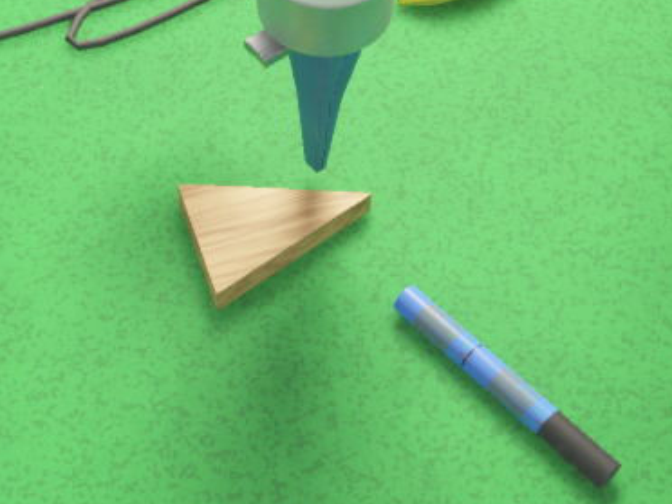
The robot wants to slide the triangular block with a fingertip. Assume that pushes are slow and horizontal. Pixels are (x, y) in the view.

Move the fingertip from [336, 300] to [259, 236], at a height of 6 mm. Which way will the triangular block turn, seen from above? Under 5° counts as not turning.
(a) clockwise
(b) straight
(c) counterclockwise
b
